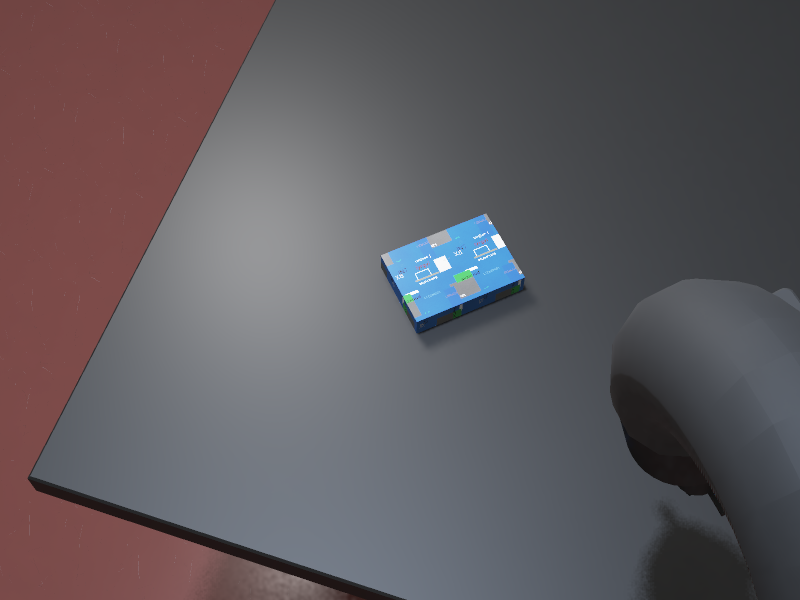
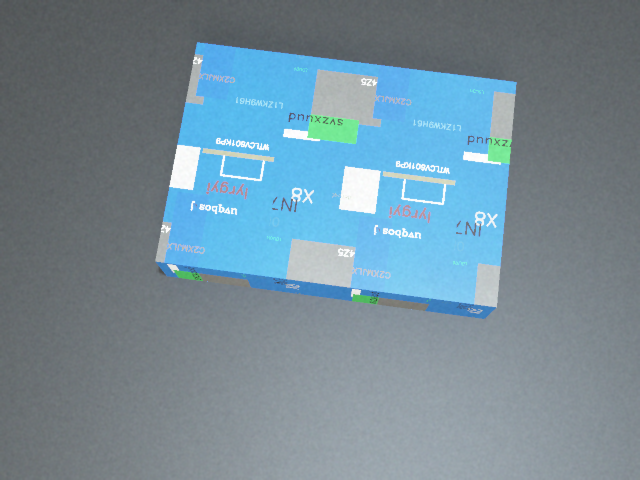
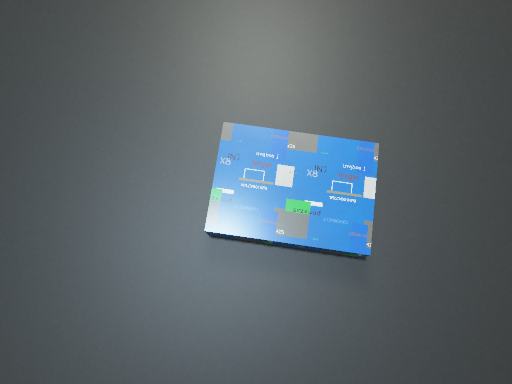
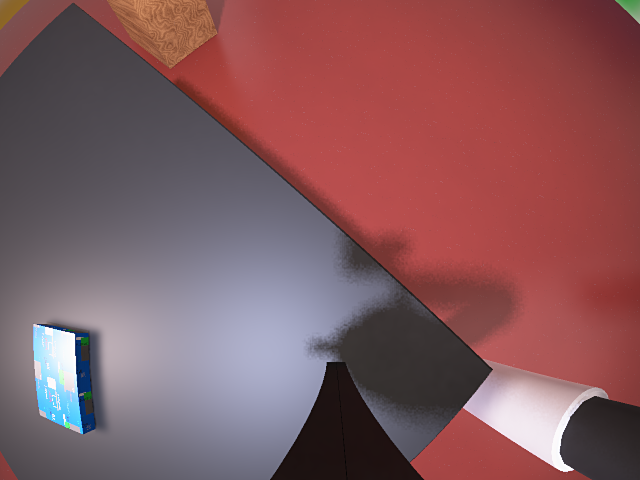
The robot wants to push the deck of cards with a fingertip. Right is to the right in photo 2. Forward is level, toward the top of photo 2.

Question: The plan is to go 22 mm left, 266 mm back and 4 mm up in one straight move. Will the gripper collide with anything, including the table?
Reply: No
